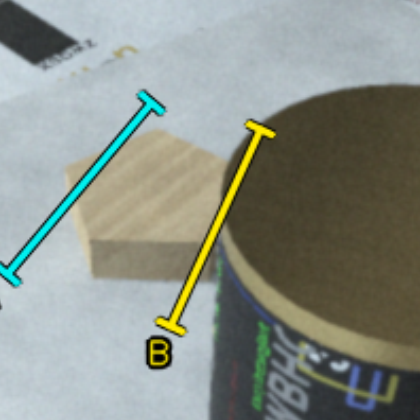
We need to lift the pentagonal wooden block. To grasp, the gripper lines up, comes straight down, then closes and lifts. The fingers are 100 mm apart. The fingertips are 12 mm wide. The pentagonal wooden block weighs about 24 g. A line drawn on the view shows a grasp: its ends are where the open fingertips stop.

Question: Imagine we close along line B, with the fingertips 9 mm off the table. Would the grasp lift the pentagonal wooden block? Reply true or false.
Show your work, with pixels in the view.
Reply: Open fingertips: (170, 326) and (260, 129)
Way in: clear.
The fingers overlap it by 8 mm from their tips.
Width at the pads: 42 mm
Once gripped, the pads press on it about 20° from head-on.
Weight: about 24 g
Center of mass: (153, 207), 23 mm horizontally from the middle of where it's gripped
The pads can hold that.
Answer: true
